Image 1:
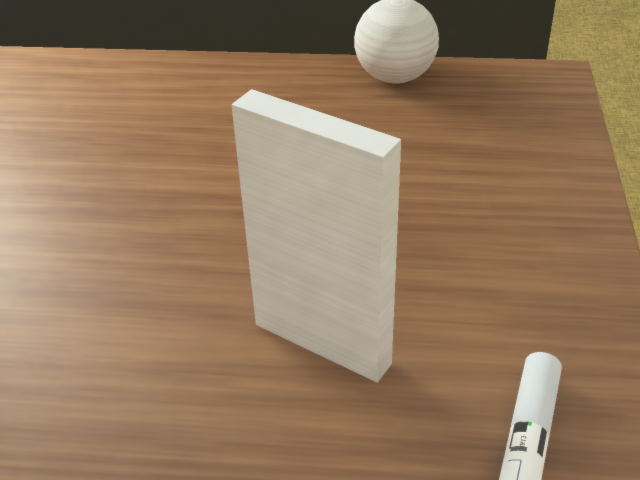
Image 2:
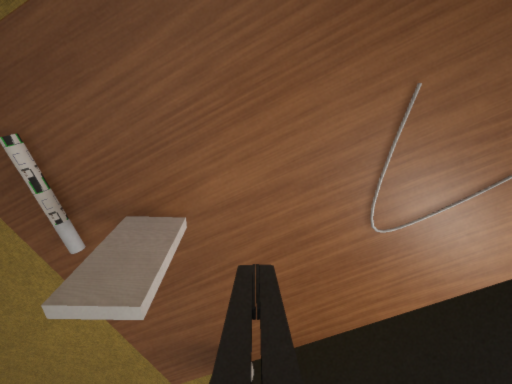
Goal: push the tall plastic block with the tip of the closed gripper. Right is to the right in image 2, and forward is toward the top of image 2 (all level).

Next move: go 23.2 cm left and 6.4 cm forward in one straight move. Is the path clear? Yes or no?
Yes
